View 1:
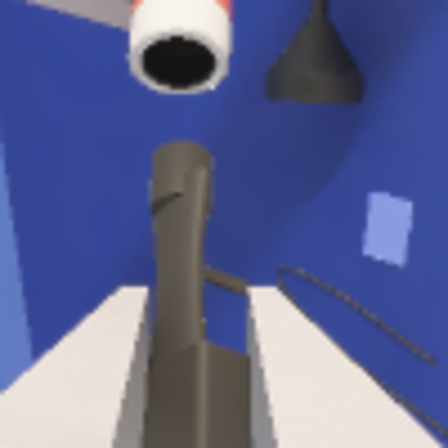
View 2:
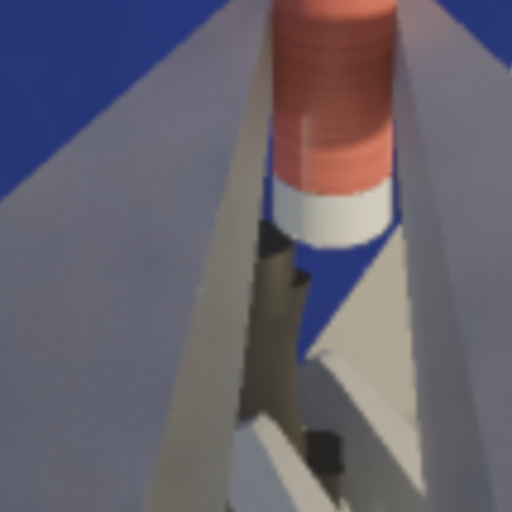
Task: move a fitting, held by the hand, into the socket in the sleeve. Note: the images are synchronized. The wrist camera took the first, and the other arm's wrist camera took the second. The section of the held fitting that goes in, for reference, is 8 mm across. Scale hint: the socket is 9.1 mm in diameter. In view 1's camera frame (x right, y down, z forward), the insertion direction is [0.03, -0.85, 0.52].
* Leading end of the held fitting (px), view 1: (182, 157)
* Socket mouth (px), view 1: (178, 63)
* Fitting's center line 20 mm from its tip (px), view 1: (178, 290)
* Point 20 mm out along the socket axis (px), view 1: (171, 191)
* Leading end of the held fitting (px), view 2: (260, 238)
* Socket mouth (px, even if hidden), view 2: (331, 216)
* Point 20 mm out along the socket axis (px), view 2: (330, 366)
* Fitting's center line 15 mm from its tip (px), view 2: (260, 342)
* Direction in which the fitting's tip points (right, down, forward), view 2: [0.01, -0.93, -0.35]
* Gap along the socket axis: 7 mm
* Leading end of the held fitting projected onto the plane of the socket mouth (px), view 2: (259, 186)
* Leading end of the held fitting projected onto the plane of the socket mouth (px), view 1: (184, 116)

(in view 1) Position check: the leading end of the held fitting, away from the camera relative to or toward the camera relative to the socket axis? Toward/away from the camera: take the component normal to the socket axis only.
Away

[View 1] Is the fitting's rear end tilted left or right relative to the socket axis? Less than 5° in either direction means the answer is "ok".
ok

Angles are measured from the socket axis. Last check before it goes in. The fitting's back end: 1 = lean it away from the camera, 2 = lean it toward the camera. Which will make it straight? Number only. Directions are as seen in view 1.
2

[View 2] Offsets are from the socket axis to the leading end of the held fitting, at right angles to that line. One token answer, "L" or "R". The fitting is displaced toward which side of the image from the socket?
L
